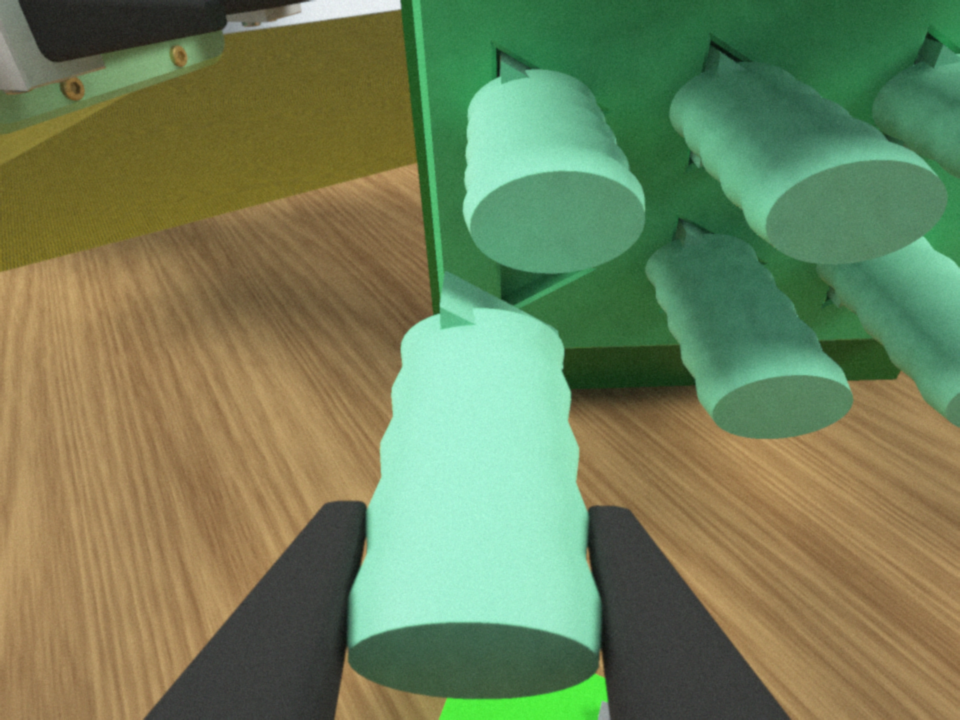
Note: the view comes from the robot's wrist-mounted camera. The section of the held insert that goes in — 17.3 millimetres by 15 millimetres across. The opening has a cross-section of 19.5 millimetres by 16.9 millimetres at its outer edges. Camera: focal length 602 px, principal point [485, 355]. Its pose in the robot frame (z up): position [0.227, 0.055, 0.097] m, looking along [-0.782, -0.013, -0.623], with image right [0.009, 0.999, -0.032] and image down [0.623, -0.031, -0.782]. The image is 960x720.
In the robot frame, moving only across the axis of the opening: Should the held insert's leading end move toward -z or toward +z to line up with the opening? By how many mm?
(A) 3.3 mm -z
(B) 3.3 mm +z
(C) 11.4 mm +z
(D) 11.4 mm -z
D

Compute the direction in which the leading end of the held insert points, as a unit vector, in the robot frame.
[-1.00, 0.02, -0.02]

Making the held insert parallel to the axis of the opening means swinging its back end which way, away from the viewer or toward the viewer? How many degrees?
1 deg away

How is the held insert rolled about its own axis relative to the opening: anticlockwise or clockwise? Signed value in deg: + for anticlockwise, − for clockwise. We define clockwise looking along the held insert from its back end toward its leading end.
-3

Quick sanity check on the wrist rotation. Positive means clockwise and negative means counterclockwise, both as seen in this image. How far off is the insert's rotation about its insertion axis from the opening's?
3°

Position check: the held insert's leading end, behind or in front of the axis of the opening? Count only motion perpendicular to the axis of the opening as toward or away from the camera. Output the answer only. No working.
In front

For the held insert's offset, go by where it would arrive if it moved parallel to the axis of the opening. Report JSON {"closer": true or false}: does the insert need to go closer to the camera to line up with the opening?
{"closer": false}

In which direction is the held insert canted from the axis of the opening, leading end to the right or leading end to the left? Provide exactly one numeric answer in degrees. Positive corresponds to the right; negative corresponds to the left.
+1

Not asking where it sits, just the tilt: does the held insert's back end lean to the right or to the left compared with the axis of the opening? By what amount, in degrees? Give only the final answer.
1 deg left

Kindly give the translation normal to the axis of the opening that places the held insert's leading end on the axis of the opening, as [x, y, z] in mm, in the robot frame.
[0.0, 8.7, -11.4]

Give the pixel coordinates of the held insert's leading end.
[483, 325]

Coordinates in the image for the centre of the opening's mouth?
[530, 270]

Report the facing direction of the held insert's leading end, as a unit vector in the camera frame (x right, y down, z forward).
[0.01, -0.61, 0.79]

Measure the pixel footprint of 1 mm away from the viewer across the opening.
4.6

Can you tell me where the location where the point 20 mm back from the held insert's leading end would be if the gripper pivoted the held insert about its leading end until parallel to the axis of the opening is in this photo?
[484, 432]

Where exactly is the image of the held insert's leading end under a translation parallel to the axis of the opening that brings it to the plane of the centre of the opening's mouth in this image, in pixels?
[482, 216]
